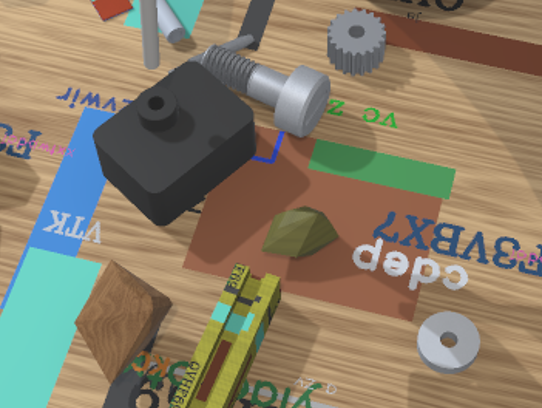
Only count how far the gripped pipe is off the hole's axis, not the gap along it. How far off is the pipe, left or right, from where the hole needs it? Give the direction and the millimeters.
1.5 mm right
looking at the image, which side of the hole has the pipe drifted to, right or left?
right
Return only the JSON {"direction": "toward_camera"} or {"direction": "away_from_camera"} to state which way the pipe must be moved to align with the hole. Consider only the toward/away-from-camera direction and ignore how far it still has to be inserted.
{"direction": "toward_camera"}
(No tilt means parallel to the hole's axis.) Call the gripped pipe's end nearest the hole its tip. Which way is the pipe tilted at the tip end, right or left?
Left
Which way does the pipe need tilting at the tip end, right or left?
Right
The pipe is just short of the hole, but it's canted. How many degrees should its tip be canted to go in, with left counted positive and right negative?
-4°
